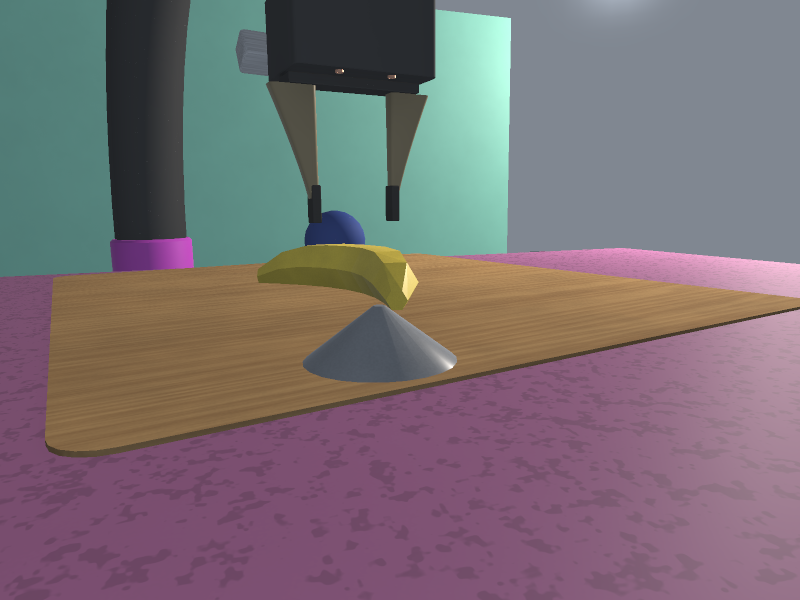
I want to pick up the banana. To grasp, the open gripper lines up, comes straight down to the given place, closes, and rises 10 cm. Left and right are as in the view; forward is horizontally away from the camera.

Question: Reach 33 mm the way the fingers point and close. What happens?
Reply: It's held firmly, and lifts cleanly.
